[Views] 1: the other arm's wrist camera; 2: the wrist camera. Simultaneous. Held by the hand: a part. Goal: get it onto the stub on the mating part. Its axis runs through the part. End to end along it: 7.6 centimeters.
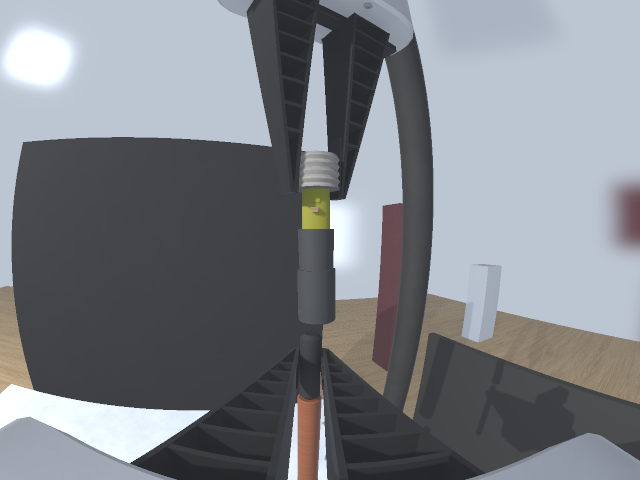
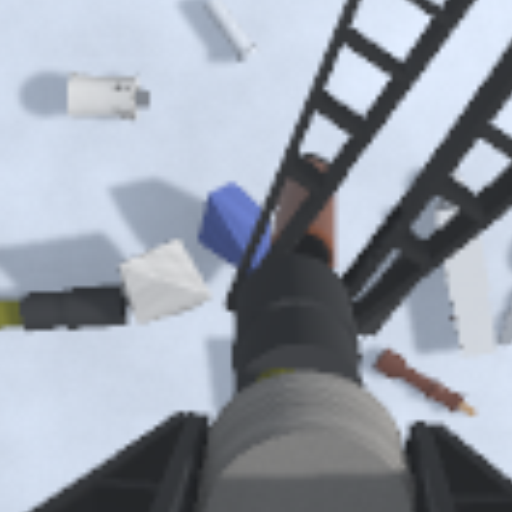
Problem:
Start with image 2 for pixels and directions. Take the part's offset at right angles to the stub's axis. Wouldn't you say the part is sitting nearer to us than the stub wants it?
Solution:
Yes
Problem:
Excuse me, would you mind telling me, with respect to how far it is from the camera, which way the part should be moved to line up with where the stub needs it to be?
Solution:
Farther from the camera
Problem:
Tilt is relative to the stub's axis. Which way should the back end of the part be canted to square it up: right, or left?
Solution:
It should be canted left.
